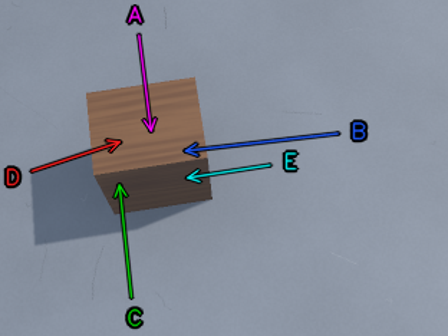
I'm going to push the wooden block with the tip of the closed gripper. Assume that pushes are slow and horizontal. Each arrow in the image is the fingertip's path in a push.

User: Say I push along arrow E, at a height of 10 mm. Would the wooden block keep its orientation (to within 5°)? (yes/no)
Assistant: no
